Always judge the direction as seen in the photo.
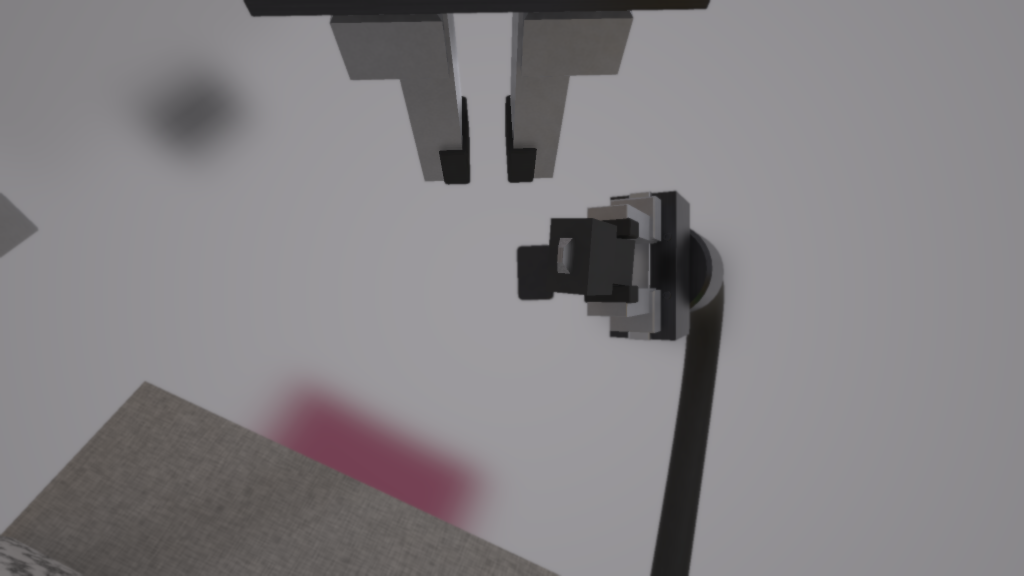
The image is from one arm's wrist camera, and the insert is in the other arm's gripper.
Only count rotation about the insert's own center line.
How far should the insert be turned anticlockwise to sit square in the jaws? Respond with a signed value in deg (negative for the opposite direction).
4
